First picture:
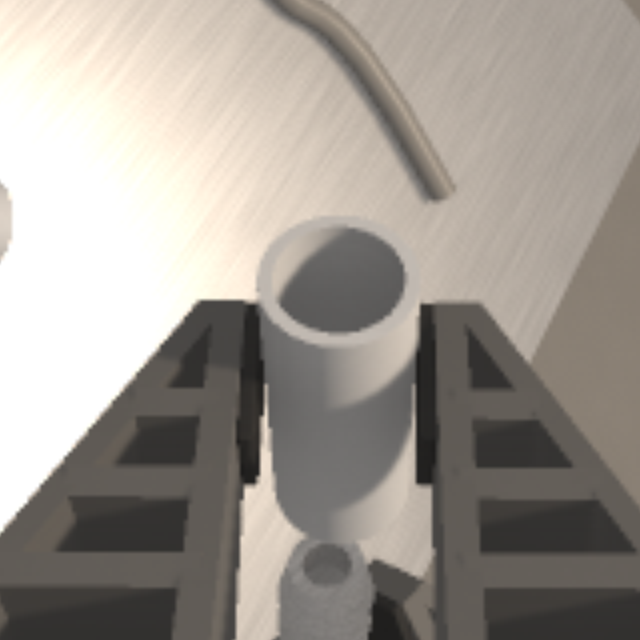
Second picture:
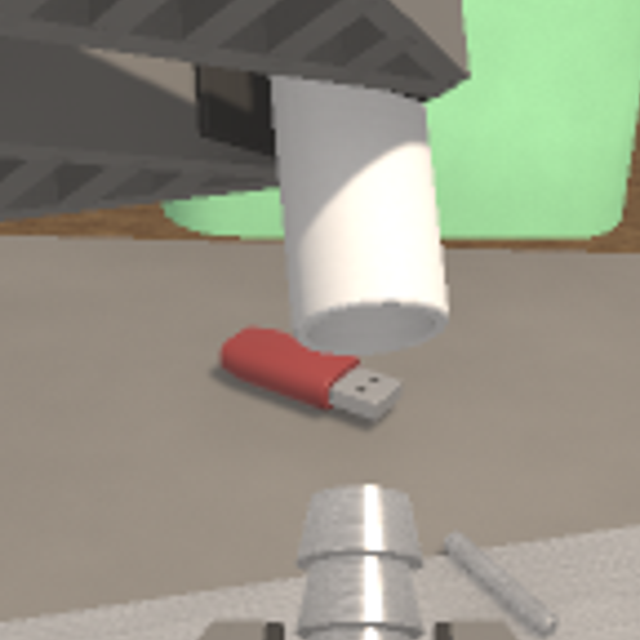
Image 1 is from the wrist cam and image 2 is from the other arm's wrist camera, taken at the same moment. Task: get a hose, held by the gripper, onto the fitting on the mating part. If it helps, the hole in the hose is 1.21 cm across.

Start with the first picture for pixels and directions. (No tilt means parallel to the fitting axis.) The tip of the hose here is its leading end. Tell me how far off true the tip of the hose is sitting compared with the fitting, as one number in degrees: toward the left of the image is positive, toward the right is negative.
-2°

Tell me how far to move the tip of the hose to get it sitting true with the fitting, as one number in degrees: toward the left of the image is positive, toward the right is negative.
2°

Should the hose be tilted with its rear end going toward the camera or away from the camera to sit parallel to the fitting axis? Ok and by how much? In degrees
Away, 6°

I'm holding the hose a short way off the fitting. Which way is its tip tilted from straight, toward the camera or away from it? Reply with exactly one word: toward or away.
away
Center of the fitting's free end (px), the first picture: (327, 564)
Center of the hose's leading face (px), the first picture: (341, 483)
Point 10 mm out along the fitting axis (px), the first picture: (329, 517)
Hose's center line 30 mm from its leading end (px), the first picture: (339, 326)
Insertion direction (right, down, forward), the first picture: [-0.07, 0.72, 0.69]
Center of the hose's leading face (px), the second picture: (371, 330)
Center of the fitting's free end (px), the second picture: (360, 499)
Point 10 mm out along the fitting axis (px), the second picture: (360, 396)
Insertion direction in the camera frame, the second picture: [0.00, 0.97, -0.26]
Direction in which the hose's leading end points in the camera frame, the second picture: [0.10, 0.97, -0.22]
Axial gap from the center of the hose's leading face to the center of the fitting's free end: 16 mm
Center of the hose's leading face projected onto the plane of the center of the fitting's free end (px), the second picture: (371, 497)
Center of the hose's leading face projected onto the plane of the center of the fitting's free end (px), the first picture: (336, 562)

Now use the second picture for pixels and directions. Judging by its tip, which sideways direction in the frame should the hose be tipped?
Left
